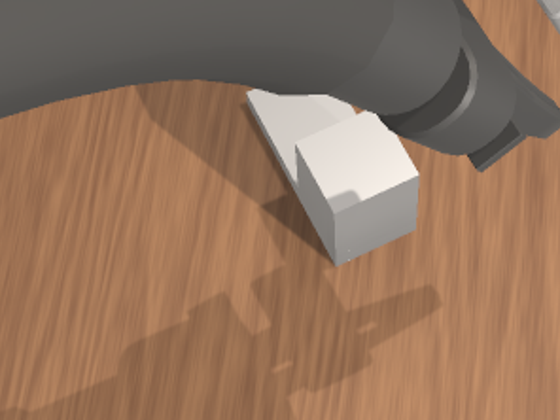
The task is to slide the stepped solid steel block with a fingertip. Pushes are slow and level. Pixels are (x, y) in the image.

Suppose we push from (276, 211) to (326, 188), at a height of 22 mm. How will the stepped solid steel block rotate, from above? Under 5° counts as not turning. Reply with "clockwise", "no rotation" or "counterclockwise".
no rotation
